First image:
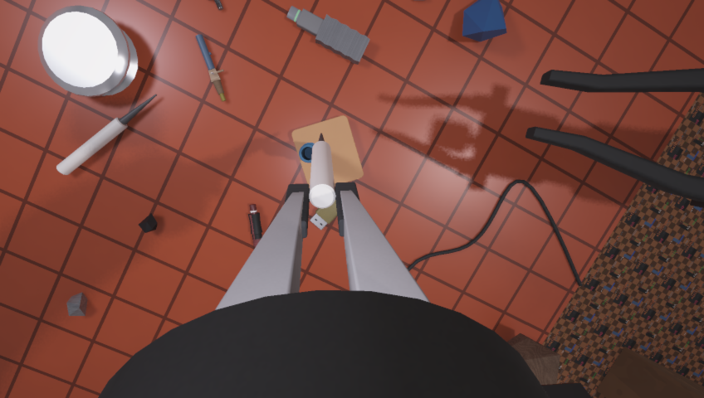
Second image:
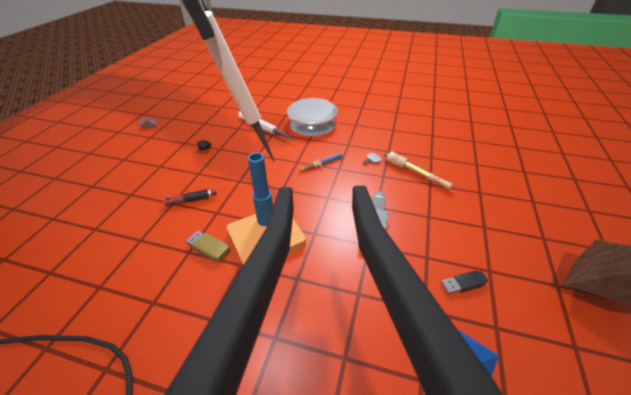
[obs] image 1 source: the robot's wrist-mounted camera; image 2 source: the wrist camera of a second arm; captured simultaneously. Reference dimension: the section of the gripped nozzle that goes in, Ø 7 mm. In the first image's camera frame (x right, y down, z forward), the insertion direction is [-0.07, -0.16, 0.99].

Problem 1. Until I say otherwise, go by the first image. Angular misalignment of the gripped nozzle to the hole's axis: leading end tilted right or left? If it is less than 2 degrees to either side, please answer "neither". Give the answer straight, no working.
neither
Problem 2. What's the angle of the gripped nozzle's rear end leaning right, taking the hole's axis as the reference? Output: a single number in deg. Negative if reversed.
0
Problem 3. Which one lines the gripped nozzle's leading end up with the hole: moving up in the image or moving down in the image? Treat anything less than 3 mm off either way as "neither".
Down
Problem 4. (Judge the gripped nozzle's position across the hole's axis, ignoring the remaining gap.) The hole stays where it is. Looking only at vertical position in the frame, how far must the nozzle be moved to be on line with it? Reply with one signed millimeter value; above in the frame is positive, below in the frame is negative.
-14.6 mm
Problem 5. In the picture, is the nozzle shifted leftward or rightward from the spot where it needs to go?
It's shifted rightward.
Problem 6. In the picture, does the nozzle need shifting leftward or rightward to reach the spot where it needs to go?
It needs shifting leftward.
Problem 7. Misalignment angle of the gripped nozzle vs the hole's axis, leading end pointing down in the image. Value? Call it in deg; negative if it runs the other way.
-16
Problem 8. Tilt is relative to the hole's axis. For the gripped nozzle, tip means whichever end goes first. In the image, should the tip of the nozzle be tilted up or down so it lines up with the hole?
down
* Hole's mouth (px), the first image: (308, 153)
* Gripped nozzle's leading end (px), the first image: (321, 133)
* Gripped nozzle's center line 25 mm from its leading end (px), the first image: (321, 142)
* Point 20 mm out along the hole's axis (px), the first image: (306, 153)
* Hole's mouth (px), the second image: (255, 157)
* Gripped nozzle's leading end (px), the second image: (274, 161)
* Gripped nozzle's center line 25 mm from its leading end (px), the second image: (262, 137)
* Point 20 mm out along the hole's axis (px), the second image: (252, 136)
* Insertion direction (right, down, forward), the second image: [0.01, 0.73, 0.68]
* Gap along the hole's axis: 0.4 mm
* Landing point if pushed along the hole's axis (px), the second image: (274, 161)
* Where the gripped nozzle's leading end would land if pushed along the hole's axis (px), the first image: (321, 133)
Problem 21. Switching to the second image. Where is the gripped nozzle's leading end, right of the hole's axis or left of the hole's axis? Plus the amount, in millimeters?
14.7 mm right
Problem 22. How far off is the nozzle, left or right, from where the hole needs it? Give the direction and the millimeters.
14.7 mm right
